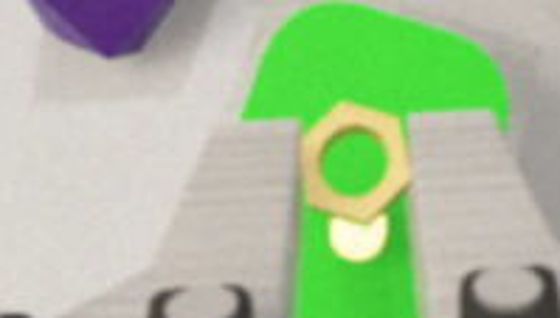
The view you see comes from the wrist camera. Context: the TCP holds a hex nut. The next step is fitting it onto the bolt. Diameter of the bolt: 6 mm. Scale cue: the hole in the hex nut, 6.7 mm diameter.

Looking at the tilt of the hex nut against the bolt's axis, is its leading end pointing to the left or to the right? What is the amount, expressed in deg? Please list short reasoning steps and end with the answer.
Leading end at (356, 170)
10 mm back along its center line: (351, 150)
If it were straight, that would be at (356, 167)
The difference has a component of 5.4 px to the left
At about 11.22 px/mm, that's 5.4 / 11.22 = 0.5 mm
Its tail end leans asin(0.5 / 10) = 3° that way, so its leading end points to the right
Answer: 3° right

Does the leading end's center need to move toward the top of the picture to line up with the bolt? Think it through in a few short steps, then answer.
Leading end at (356, 170), bolt at (358, 230)
Gap along the axis ≈ 9.7 mm
Pushed straight on, it lands at (356, 172)
Its miss has a component of 58.1 px toward the top of the picture
Scale that way ≈ 10.22 px/mm
Offset = 58.1 / 10.22 = 5.7 mm
Answer: no

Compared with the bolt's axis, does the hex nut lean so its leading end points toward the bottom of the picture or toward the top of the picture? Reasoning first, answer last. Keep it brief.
Leading end at (356, 170)
10 mm back along its center line: (351, 150)
If it were straight, that would be at (356, 167)
The difference has a component of 17.4 px toward the top of the picture
At about 11.83 px/mm, that's 17.4 / 11.83 = 1.5 mm
Its tail end leans asin(1.5 / 10) = 9° that way, so its leading end points toward the bottom of the picture
Answer: down

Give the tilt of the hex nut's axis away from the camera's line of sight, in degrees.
10
